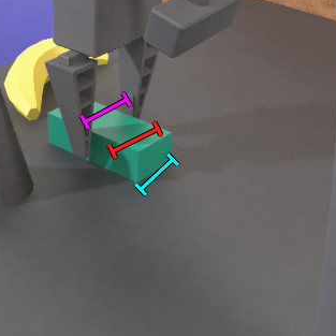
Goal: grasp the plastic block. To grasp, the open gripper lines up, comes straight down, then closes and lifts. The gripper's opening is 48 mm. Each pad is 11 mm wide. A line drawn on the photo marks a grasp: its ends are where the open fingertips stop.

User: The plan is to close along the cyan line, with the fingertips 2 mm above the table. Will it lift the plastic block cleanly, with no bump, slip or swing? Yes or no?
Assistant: No
